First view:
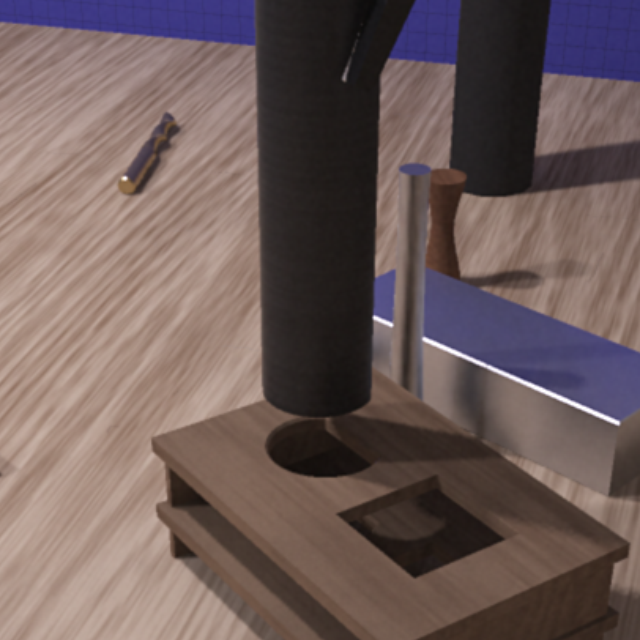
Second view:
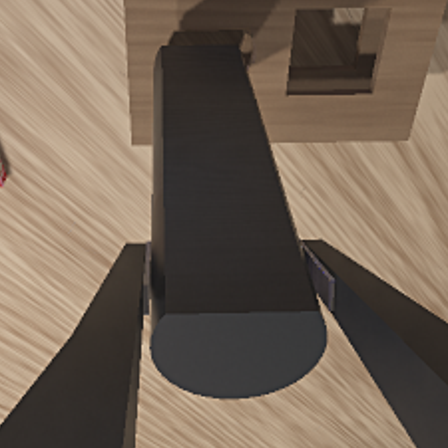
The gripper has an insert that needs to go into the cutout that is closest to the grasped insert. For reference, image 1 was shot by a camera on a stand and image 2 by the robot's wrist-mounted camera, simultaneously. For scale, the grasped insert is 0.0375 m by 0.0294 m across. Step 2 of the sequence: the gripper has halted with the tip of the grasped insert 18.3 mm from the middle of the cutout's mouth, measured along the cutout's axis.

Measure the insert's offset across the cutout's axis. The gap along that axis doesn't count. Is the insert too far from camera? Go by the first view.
Yes

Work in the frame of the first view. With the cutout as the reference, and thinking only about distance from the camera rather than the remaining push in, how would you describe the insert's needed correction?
Closer to the camera

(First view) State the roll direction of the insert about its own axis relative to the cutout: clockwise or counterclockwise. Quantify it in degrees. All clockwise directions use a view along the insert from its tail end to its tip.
clockwise, 0.1°

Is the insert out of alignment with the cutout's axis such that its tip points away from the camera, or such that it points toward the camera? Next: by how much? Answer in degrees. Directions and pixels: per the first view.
0.0°
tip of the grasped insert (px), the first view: [318, 388]
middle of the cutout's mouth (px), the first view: [324, 445]
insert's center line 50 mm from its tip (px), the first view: [319, 250]
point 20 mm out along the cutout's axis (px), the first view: [325, 393]
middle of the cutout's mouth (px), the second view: [210, 55]
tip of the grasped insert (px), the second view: [198, 69]
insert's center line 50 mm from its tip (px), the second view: [207, 130]
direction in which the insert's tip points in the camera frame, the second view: [-0.02, -0.58, 0.82]
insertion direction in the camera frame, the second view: [-0.02, -0.58, 0.82]
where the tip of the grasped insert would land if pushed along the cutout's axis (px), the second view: [196, 52]
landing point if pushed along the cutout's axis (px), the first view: [318, 435]

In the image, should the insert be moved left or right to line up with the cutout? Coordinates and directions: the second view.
Right

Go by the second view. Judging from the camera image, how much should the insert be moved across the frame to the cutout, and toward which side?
5.9 mm toward the right
